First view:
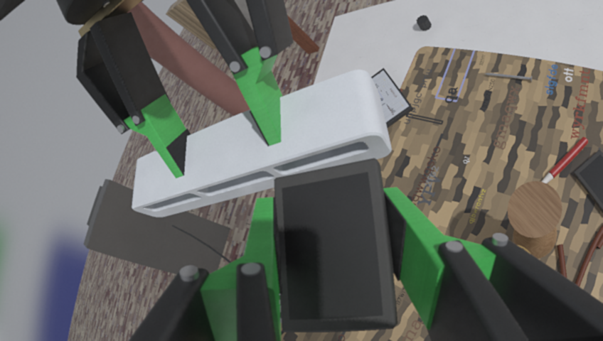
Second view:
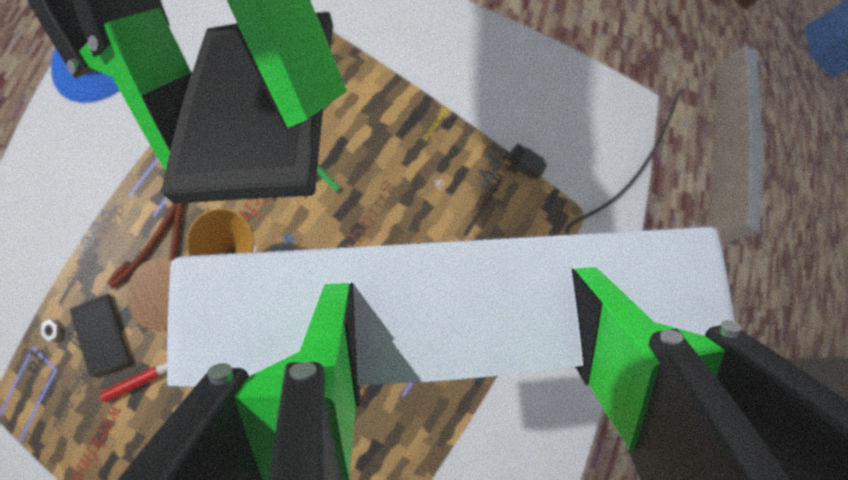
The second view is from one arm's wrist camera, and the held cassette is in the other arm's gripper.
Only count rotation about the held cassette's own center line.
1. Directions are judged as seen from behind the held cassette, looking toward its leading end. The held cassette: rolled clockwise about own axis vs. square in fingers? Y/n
No
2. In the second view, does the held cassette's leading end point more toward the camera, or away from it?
Toward
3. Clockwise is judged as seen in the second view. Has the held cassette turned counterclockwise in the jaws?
No
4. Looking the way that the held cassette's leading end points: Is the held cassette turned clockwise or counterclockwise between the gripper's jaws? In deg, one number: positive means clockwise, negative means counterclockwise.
-25
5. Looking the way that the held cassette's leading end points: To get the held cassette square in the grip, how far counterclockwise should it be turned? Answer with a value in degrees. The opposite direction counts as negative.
-25
